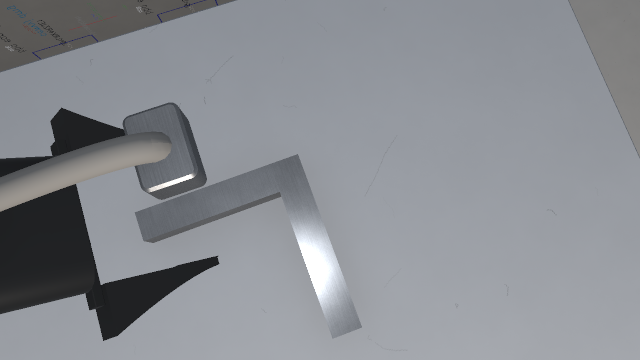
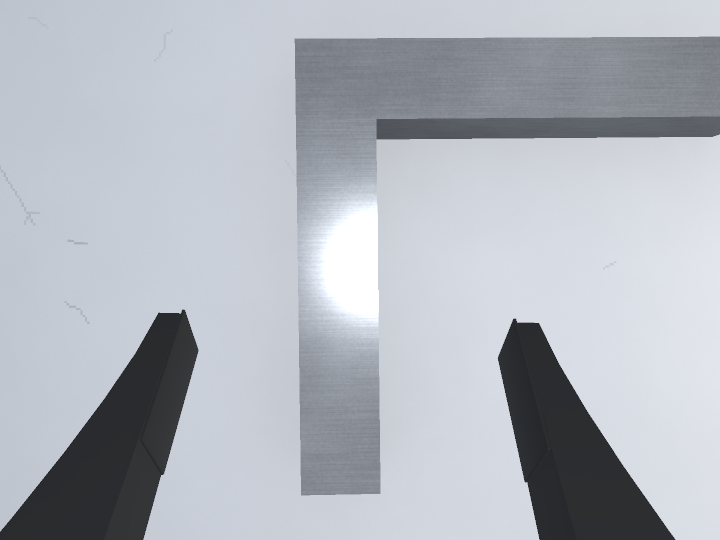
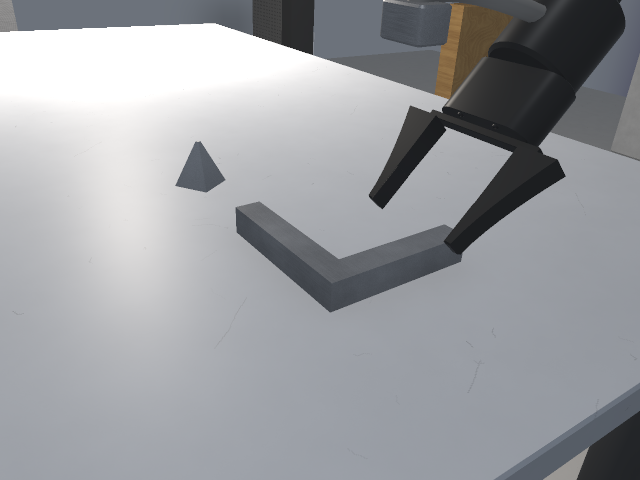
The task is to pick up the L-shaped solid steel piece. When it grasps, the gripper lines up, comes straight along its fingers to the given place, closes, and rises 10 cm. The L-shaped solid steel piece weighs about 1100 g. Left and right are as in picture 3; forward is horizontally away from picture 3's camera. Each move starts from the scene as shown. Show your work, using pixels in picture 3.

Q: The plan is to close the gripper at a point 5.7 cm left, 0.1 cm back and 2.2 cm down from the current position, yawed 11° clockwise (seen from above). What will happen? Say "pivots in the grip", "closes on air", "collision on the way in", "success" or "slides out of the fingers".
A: Open fingertips: (314, 225) and (354, 274)
Their height above the table: 1.8 cm
Way in: a finger hits the L-shaped solid steel piece at (377, 264).
Answer: collision on the way in

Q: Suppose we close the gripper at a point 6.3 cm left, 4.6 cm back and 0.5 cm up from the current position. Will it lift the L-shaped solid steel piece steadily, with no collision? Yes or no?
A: Open fingertips: (296, 221) and (362, 273)
Their height above the table: 4.6 cm
Way in: clear.
Between the pads: nothing. They close 2.2 cm to the side of it.
Answer: No

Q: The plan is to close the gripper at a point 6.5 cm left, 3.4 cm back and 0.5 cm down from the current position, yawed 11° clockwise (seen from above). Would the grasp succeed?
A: Open fingertips: (304, 224) and (347, 278)
Their height above the table: 3.5 cm
Way in: clear.
Between the pads: nothing. They close 0.7 cm to the side of it.
Answer: No.

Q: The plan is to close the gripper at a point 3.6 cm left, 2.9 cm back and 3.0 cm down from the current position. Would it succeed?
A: Open fingertips: (331, 253) and (396, 305)
Their height above the table: 1.0 cm
Way in: clear.
The fingers overlap it by 2.8 cm from their tips.
Width at the pads: 2.3 cm
Once gripped, the pads press on it head-on.
Weight: about 1100 g
Center of mass: (339, 254)
The pads can hold that.
Answer: Yes.
